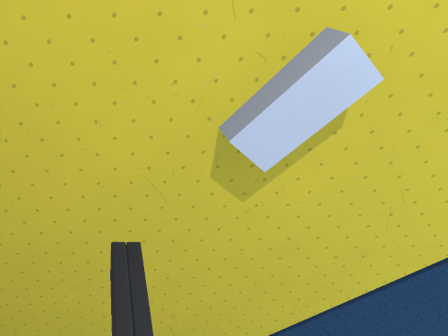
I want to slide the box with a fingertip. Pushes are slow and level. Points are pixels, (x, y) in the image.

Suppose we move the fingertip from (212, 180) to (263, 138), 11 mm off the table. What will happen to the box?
It slides along with almost no turn.
